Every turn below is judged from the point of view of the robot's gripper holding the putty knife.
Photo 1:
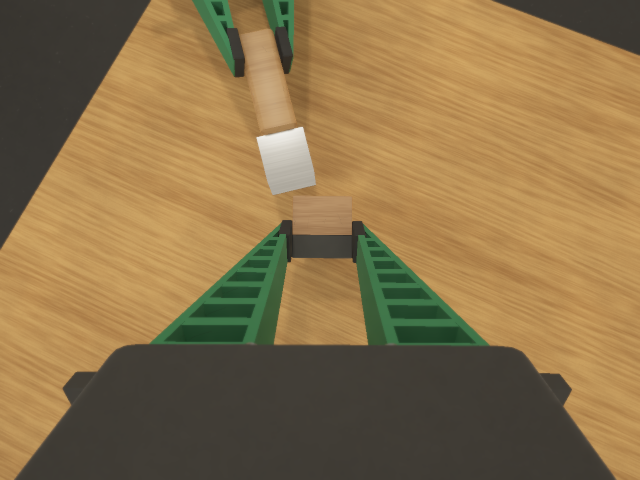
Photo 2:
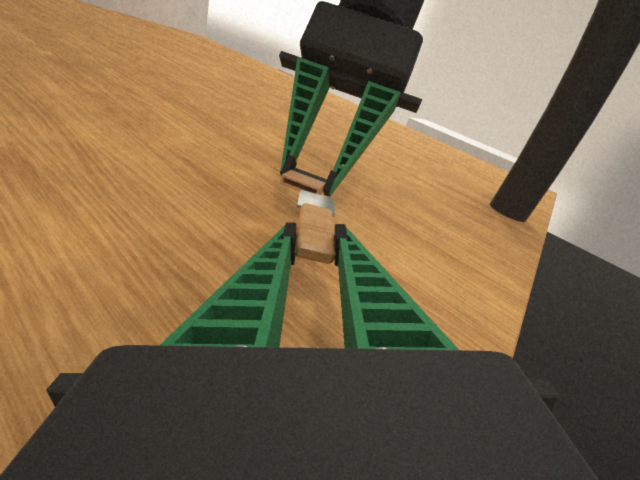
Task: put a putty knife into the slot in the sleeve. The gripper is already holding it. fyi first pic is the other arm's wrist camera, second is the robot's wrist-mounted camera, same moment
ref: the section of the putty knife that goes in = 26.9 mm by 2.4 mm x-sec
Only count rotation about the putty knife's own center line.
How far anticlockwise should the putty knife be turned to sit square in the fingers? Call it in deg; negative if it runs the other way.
13

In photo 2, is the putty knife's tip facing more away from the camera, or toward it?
Away
